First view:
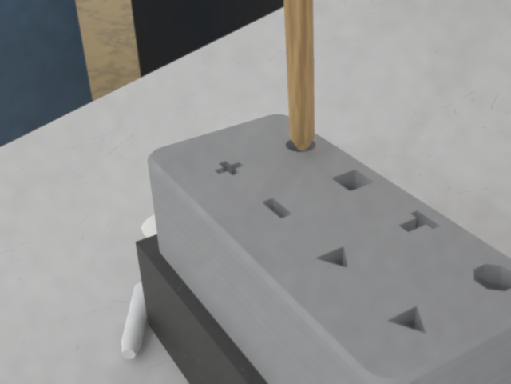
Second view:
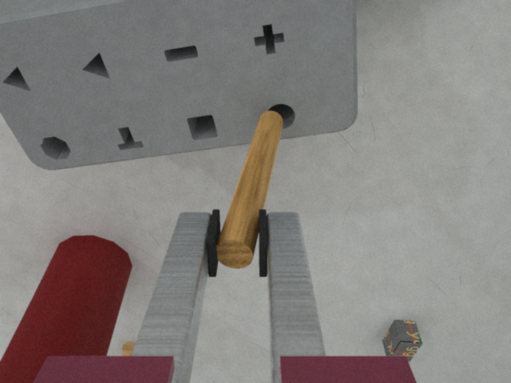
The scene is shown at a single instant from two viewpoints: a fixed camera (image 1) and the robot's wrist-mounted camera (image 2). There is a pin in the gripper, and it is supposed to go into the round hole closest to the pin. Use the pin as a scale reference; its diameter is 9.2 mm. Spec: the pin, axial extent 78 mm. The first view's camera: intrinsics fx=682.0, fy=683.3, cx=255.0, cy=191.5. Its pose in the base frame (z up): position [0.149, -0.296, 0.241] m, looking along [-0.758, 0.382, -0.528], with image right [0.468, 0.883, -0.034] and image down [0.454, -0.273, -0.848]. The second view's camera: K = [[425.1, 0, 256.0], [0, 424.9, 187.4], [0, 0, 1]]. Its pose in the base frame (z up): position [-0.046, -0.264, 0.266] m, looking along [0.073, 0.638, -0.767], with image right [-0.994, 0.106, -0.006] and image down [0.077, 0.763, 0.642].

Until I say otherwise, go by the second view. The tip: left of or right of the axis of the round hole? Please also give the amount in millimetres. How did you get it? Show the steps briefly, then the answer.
Tip at (272, 116), round hole at (280, 116)
Gap along the axis ≈ 0.5 mm
Pushed straight in, it lands at (272, 115)
Its miss has a component of 7.8 px left
Scale that way ≈ 2.58 px/mm
Offset = 7.8 / 2.58 = 3.0 mm
Final answer: left, 3.0 mm

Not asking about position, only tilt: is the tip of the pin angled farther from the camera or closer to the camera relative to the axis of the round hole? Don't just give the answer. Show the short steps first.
If it were straight, the pin would be seen about 30° from end-on
It's seen about 25° from end-on
Its rear end leans 30 - 25 = 5° closer to the camera, so its tip points farther from the camera
Final answer: farther
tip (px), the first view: (302, 147)
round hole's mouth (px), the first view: (300, 144)
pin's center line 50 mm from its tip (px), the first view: (299, 24)
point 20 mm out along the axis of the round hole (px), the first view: (300, 95)
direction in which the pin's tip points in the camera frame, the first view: [0.07, 0.75, 0.66]
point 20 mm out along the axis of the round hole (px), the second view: (282, 145)
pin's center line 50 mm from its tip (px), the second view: (252, 188)
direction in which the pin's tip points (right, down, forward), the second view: [0.15, -0.56, 0.82]
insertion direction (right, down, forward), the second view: [0.01, -0.64, 0.77]
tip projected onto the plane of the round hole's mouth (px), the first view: (302, 148)

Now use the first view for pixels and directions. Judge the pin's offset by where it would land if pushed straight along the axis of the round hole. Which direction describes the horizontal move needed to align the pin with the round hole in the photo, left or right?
Left

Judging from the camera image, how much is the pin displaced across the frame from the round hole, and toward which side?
0.7 mm toward the right
